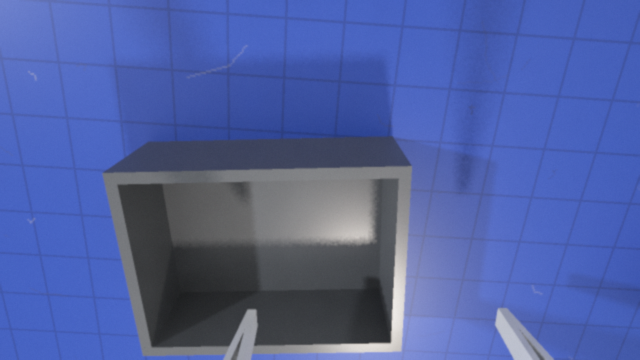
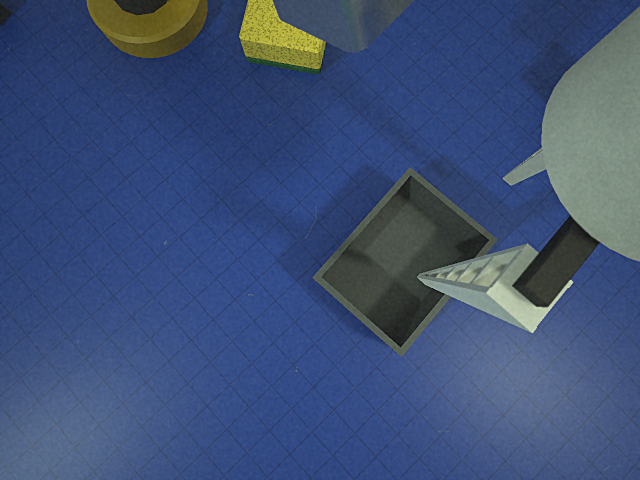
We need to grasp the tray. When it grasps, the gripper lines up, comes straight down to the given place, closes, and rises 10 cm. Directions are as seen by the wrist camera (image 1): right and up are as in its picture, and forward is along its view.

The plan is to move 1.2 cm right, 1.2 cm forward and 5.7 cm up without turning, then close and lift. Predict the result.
A finger hits the tray on the way in.

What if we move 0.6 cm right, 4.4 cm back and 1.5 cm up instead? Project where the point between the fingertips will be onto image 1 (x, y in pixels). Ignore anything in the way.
(425, 315)

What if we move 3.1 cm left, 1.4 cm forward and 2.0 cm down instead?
(289, 357)

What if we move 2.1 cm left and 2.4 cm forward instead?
(317, 297)

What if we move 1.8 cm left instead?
(324, 317)
